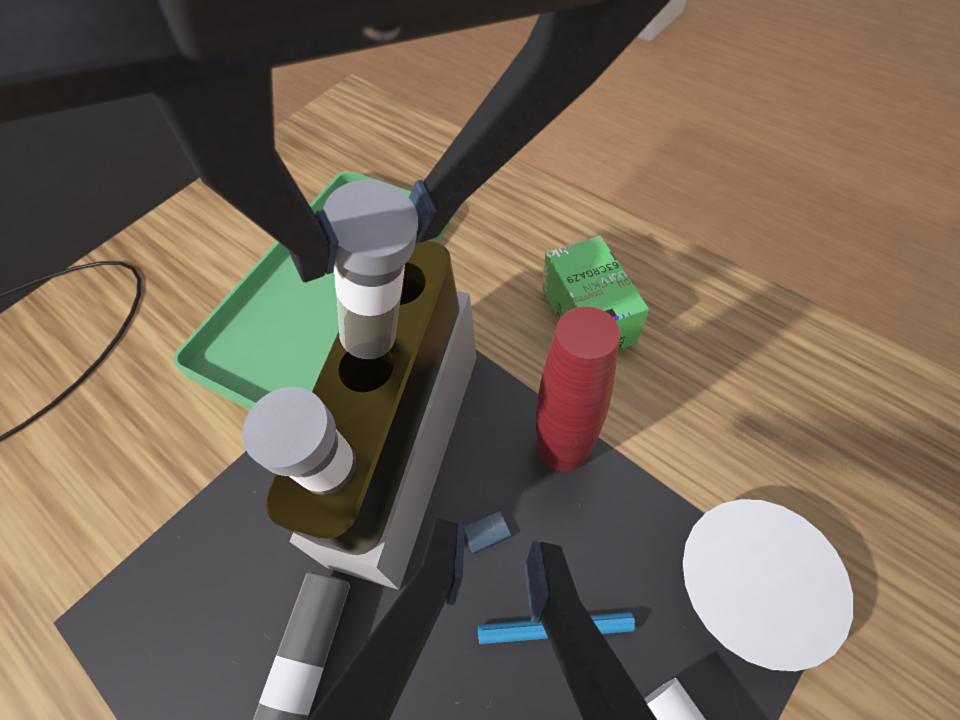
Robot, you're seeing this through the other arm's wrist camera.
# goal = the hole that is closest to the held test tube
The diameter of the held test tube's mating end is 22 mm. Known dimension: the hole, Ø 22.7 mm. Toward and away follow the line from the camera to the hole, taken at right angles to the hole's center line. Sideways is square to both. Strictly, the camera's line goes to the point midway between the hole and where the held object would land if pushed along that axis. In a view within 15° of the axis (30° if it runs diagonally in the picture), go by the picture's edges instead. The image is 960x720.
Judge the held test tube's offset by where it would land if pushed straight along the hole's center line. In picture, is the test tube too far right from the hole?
Yes

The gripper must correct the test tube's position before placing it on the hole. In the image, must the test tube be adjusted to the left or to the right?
To the left

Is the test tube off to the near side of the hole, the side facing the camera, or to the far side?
far

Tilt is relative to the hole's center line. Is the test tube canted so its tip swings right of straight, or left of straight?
Left

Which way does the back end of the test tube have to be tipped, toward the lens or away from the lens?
Away from the lens

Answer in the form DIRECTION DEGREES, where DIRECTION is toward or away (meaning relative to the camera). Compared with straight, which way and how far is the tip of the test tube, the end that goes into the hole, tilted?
away 10

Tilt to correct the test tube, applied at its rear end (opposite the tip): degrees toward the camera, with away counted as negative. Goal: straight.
-10°
